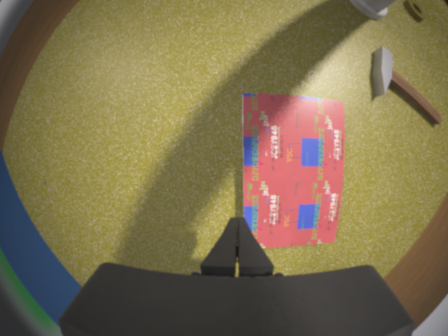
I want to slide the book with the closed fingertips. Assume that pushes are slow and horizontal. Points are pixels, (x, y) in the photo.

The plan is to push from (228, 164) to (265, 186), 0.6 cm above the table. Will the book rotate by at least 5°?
Yes
